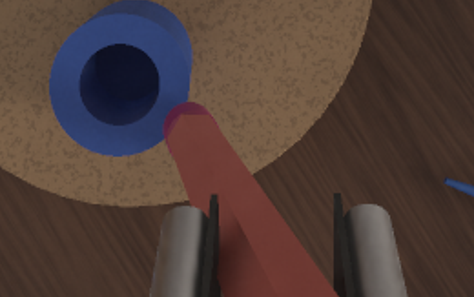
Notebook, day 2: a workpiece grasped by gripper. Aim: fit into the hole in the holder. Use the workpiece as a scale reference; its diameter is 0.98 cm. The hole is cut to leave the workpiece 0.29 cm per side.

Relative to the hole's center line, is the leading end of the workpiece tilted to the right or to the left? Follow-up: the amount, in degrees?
6° left
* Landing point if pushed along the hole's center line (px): x=188, y=123

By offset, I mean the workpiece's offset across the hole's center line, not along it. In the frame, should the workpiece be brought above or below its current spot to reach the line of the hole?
Above
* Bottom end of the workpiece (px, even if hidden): x=188, y=127
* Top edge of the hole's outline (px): x=120, y=43
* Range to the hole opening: 17.7 cm
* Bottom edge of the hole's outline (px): x=119, y=125

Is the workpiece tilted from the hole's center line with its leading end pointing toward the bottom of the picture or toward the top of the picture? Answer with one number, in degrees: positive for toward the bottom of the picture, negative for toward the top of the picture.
+3

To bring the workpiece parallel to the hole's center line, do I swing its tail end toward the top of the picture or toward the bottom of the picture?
Down
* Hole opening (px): x=119, y=84

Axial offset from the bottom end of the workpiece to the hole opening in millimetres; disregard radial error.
Unclear from nearly end-on: about 0 to 7 mm. A side view would settle it.
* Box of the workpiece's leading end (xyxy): [168, 106, 208, 148]
